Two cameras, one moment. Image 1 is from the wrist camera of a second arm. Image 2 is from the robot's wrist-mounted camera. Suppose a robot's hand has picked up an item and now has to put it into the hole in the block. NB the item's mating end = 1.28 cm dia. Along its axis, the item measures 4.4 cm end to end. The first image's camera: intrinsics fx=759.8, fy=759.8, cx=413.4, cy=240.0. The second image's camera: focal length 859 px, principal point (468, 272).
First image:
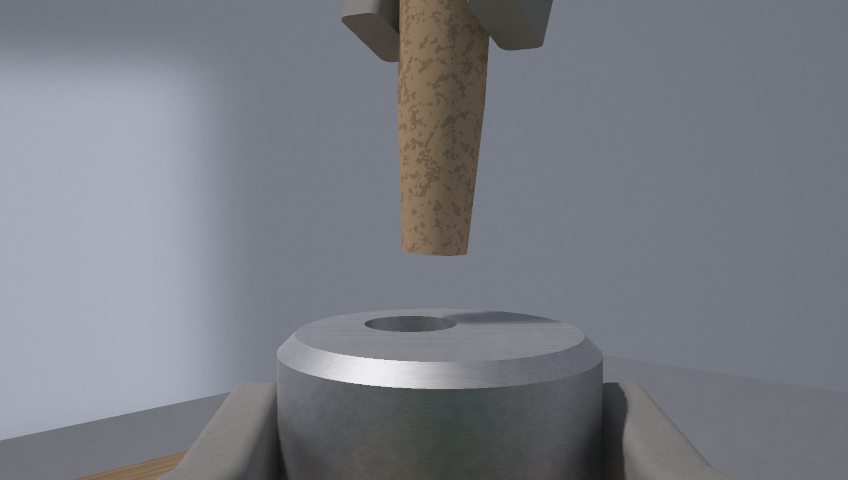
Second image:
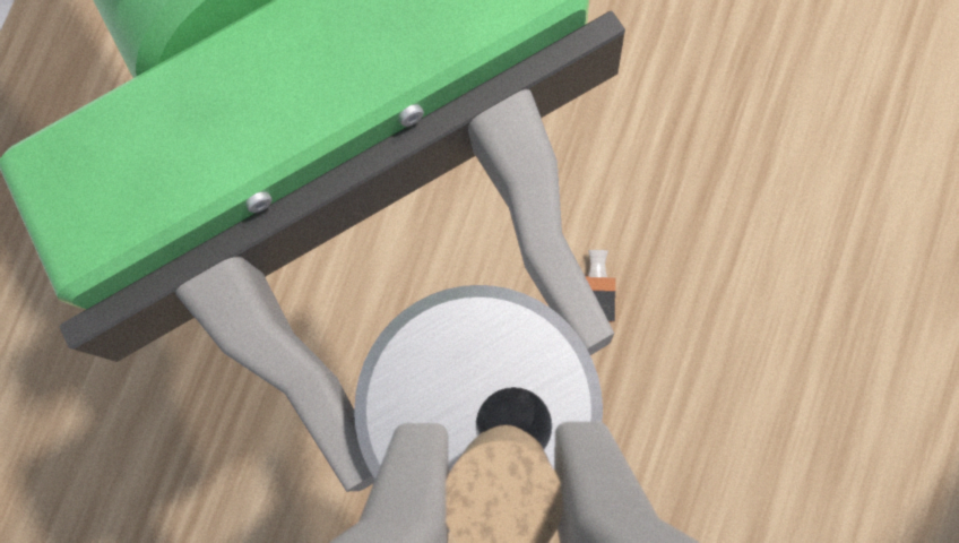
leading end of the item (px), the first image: (434, 252)
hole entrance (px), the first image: (410, 323)
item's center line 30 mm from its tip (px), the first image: (443, 47)
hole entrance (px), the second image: (513, 425)
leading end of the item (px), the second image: (505, 455)
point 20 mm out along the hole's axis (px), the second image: (520, 436)
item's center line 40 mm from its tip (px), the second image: (503, 495)
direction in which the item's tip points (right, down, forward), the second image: [0.05, 0.09, 0.99]
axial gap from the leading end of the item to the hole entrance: 10.3 mm
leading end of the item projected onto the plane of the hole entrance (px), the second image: (503, 448)
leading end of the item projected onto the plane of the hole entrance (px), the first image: (434, 320)
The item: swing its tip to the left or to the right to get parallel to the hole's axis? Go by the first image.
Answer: right
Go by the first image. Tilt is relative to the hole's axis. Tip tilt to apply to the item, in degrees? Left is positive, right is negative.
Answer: -2.4°
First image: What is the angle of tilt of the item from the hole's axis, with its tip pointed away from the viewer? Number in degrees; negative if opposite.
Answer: +1.1
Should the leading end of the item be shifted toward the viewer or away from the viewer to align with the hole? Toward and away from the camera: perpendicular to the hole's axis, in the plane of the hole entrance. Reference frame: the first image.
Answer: toward
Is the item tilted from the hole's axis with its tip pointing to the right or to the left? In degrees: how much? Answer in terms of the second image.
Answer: right, 2.6°
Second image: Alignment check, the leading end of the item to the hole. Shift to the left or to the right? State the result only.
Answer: right
